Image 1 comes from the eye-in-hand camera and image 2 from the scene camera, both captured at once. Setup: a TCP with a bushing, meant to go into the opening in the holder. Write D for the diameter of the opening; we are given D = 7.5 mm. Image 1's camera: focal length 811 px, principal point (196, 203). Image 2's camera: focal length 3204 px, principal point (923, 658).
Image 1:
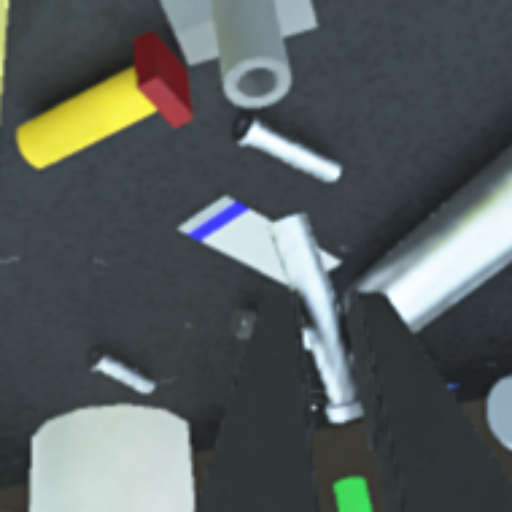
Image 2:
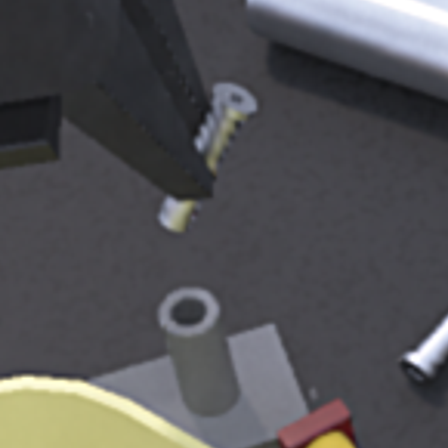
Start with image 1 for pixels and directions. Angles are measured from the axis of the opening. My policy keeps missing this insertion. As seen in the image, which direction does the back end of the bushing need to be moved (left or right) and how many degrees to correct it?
Left, 9 degrees

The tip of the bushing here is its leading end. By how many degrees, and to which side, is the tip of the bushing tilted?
9° to the left

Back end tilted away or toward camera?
away

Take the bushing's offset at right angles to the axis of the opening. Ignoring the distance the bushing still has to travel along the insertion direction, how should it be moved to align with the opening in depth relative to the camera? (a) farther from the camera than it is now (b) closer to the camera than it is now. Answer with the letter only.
b

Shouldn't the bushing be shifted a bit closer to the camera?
Yes
